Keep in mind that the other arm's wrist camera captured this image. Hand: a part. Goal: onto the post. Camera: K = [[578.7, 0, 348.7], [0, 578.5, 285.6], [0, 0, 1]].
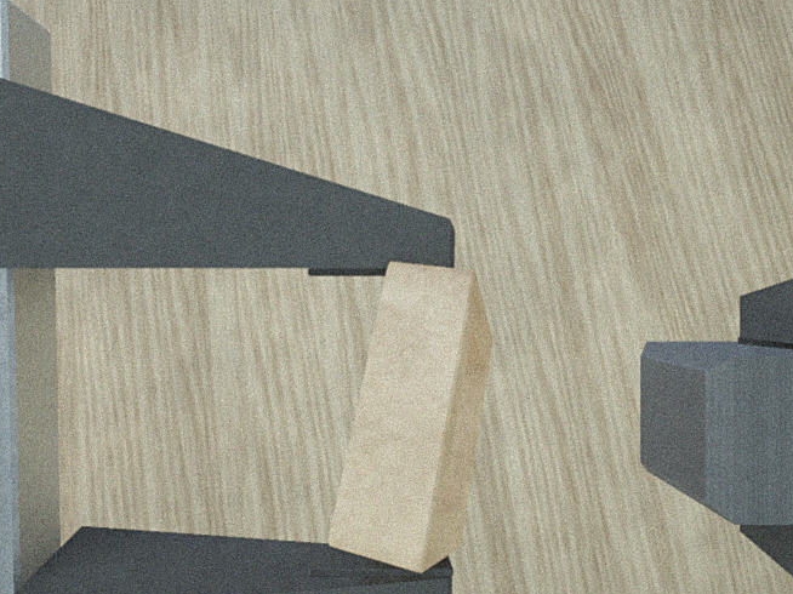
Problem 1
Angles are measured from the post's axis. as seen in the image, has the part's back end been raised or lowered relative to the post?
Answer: it's been raised.

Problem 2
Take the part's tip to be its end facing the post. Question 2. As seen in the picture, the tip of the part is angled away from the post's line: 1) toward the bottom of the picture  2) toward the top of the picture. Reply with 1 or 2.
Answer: 1

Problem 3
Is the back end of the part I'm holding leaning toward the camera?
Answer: No.

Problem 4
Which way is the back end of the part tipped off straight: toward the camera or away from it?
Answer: The back end is tipped away from the camera.

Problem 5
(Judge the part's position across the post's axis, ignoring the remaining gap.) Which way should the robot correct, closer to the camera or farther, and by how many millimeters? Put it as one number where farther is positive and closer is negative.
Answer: +3.9 mm

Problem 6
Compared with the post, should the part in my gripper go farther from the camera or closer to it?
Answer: It should go farther from the camera.

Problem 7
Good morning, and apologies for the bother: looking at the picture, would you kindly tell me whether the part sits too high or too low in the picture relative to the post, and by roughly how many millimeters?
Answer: Too low, by 0.7 mm
